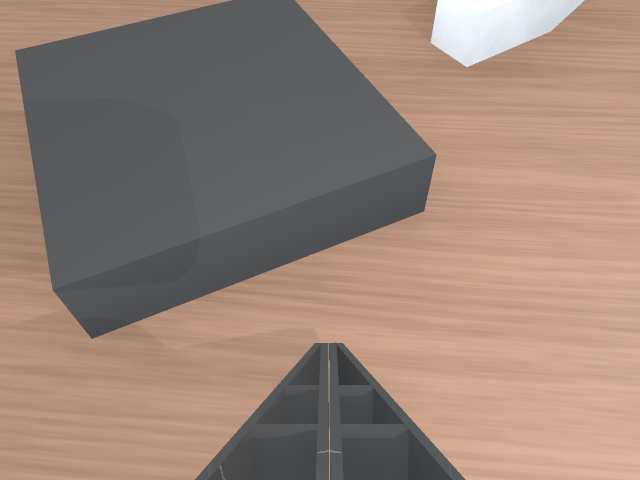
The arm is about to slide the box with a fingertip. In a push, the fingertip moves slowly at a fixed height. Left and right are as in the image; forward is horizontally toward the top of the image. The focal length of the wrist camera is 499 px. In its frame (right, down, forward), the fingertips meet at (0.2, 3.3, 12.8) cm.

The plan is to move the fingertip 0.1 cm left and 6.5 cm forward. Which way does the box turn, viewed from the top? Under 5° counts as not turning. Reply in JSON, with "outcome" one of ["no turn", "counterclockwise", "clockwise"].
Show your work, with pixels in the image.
The push goes from (328, 368) to (322, 187).
In the image, it goes mostly up.
The center of mass is at (208, 126). Projected to the push's height, it's at (210, 137).
The push's line passes right of the center of mass.
Pushing up, right of the center of mass, turns it counterclockwise.
Answer: {"outcome": "counterclockwise"}
